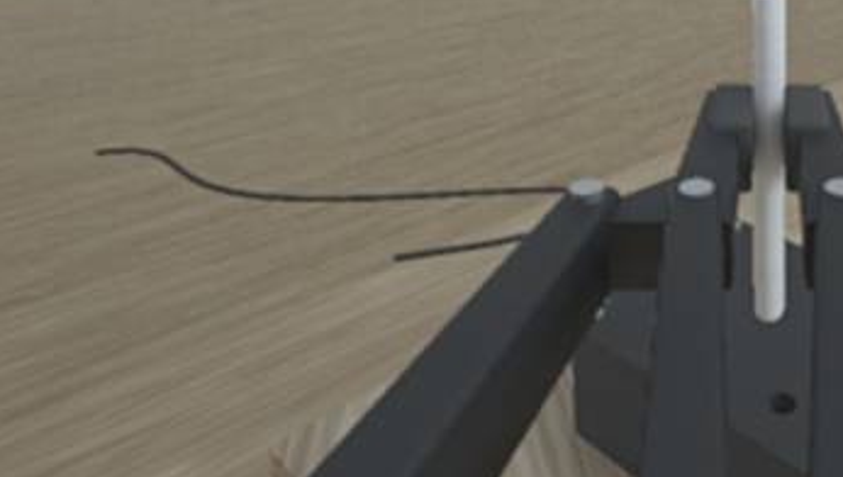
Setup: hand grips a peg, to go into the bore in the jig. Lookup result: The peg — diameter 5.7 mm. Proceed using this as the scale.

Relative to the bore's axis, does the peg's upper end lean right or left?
Left

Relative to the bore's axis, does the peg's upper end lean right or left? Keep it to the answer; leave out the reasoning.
Left

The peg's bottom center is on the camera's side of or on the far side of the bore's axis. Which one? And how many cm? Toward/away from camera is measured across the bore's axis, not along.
0.0 cm

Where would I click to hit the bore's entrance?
(782, 403)

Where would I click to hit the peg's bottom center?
(768, 318)

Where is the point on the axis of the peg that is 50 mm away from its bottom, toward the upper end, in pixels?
(768, 86)

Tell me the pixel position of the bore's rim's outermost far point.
(782, 392)

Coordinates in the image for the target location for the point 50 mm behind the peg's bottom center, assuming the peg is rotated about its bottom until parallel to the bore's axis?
(778, 86)

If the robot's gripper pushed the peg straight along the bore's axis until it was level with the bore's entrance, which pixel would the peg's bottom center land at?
(765, 401)
